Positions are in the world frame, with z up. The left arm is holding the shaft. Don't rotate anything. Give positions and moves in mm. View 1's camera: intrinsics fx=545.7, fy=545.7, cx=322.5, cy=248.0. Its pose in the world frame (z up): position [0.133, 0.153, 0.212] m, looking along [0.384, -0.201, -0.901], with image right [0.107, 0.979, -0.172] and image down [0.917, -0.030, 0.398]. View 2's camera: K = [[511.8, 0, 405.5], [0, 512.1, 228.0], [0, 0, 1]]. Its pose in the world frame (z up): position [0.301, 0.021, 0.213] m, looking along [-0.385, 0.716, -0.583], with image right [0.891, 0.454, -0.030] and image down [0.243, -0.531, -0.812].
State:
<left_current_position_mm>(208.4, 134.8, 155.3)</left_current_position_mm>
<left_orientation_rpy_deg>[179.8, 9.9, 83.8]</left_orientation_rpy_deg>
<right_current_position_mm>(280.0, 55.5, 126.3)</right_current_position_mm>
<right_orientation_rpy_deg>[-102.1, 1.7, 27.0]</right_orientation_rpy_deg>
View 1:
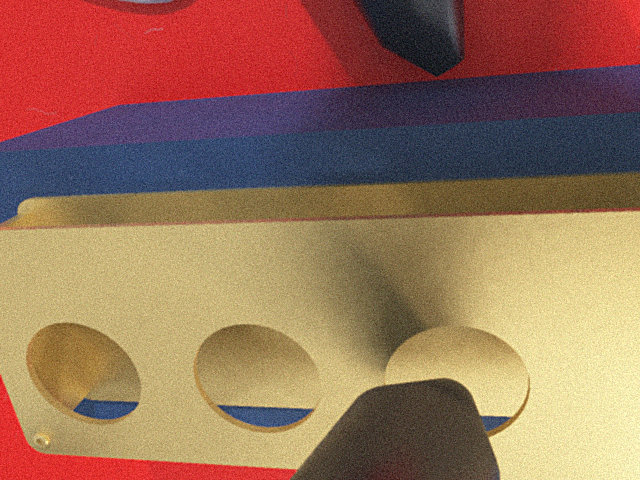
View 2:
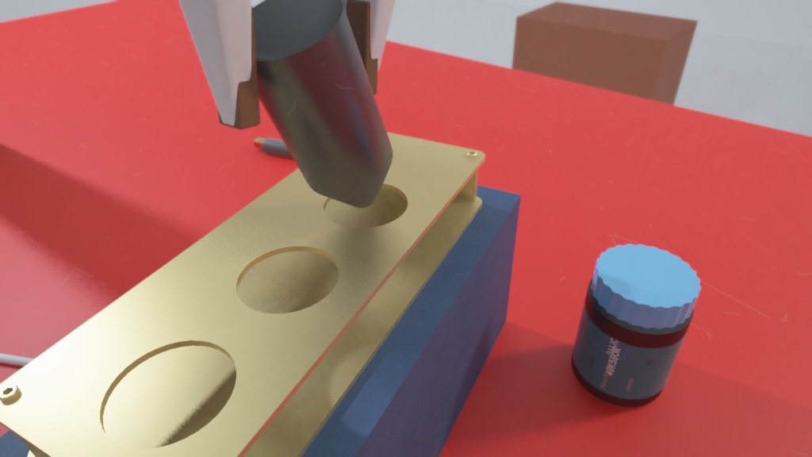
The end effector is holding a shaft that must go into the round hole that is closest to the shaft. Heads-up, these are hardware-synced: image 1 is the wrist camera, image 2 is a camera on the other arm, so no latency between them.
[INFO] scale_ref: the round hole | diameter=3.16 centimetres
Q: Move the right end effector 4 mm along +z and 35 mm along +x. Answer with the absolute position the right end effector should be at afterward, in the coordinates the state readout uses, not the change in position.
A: (315.0, 55.5, 130.3)
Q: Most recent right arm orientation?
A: [-102.1, 1.7, 27.0]
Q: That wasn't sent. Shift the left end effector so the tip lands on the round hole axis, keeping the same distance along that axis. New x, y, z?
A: (208.1, 136.1, 155.3)
